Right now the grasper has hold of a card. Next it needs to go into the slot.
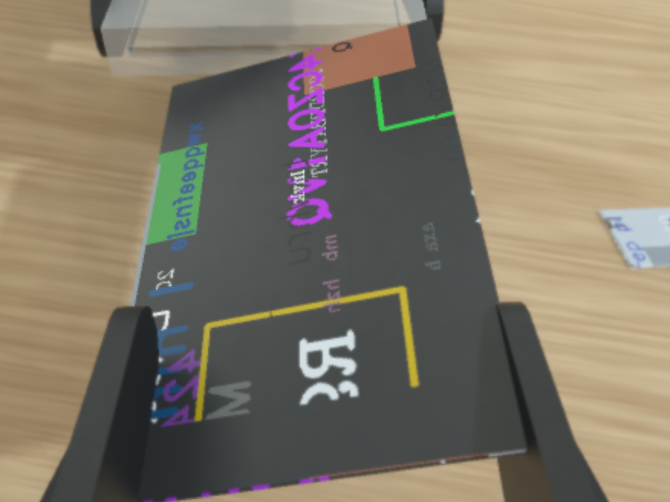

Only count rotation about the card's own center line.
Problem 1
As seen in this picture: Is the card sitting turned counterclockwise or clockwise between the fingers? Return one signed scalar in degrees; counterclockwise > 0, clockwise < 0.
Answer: 15.8
